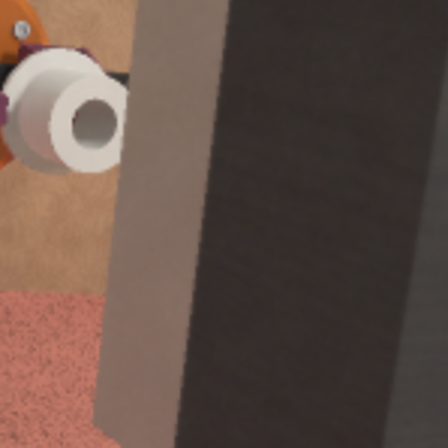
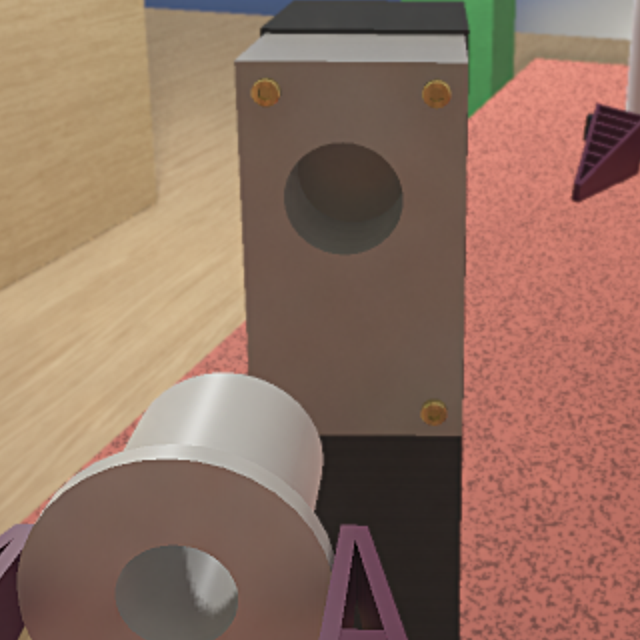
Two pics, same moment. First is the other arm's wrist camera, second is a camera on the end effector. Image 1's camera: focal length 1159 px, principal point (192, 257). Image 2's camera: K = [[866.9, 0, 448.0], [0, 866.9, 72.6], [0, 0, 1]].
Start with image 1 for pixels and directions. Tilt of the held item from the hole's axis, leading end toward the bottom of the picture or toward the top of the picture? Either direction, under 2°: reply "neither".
neither

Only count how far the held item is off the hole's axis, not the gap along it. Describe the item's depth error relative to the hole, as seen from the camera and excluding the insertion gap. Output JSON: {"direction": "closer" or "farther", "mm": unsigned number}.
{"direction": "farther", "mm": 7}

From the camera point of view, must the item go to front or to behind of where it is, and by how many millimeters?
To front, 7 mm
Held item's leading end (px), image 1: (94, 124)
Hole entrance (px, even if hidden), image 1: (236, 141)
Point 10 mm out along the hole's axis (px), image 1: (205, 132)
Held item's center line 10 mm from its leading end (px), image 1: (74, 117)
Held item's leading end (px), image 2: (228, 457)
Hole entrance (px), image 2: (343, 199)
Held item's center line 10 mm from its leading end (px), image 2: (204, 522)
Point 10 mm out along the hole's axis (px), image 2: (337, 220)
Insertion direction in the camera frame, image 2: [-0.01, -0.22, 0.98]
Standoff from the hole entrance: 63 mm
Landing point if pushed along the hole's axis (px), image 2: (310, 233)
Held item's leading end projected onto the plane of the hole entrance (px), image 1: (260, 181)

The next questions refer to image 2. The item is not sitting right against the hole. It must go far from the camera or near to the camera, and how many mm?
Near to the camera, by 8 mm.

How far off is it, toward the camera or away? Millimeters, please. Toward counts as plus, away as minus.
-8 mm
